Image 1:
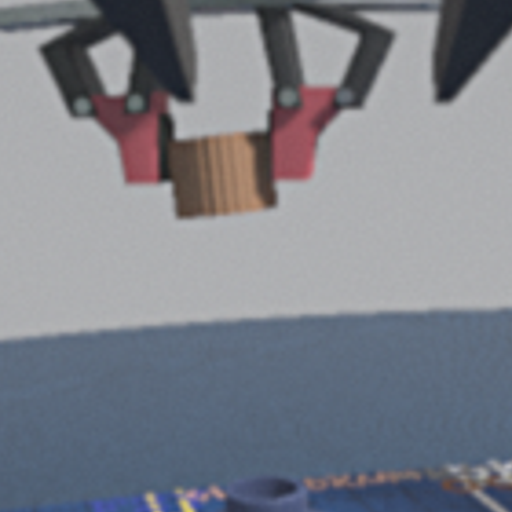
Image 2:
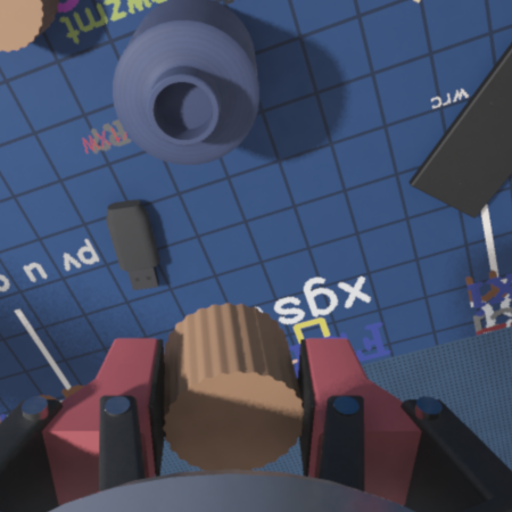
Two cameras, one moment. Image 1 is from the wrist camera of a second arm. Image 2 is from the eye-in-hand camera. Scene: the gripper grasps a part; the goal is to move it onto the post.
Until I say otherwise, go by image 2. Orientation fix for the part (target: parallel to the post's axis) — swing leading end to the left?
No
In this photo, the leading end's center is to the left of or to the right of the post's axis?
Right
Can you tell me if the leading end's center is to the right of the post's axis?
Yes
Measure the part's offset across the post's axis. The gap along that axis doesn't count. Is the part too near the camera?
No
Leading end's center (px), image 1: (227, 212)
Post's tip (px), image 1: (265, 488)
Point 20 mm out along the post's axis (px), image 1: (263, 417)
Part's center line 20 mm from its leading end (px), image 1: (219, 144)
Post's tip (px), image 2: (183, 111)
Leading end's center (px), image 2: (226, 353)
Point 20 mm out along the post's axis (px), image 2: (178, 135)
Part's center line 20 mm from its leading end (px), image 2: (233, 415)
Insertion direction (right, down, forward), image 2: [0.00, -0.53, 0.85]
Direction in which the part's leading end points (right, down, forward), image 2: [-0.09, -0.53, 0.84]
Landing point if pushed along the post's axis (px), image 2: (227, 211)
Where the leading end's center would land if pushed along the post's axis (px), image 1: (233, 451)
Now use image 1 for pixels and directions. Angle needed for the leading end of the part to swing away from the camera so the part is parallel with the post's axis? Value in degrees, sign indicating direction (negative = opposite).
1
